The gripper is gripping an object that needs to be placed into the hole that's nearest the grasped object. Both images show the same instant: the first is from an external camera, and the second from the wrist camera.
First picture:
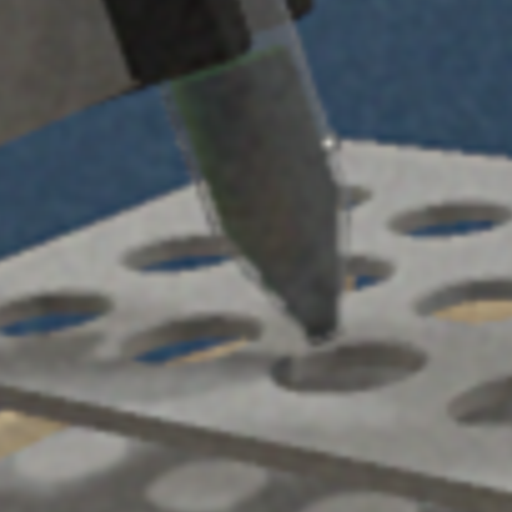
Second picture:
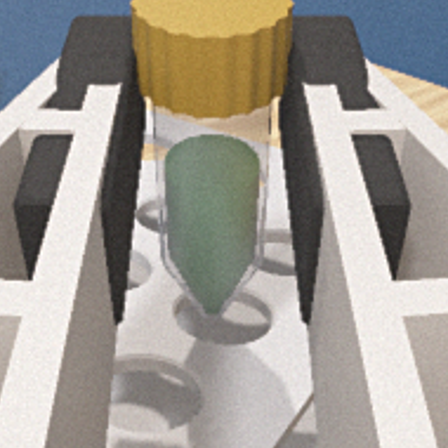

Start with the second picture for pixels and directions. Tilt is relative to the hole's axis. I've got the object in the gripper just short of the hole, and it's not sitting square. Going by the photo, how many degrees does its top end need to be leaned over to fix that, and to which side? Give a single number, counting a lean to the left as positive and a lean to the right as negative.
-4°

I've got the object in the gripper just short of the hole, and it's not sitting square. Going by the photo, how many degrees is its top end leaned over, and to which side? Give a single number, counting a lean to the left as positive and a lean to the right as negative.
4°

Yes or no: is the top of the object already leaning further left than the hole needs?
yes

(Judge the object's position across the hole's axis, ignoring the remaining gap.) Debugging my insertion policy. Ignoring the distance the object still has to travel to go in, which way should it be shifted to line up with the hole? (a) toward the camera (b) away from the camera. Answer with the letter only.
b

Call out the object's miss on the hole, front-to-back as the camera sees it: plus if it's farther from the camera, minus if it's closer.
-2.8 mm

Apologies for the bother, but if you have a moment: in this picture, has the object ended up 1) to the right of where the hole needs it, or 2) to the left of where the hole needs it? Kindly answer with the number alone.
2

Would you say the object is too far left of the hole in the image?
Yes

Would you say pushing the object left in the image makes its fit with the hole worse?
Yes

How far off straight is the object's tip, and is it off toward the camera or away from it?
14°, away from the camera

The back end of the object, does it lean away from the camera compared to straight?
No
